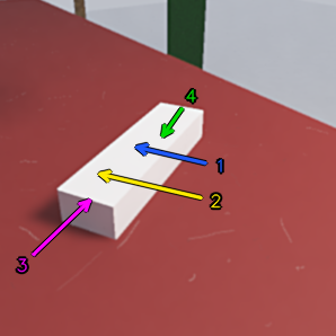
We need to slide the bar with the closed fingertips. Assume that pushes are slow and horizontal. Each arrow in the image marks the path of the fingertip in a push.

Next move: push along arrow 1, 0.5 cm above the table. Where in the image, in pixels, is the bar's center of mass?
[143, 157]

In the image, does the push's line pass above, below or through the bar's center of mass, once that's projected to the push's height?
Above it

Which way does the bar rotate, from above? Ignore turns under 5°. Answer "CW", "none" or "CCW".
CCW
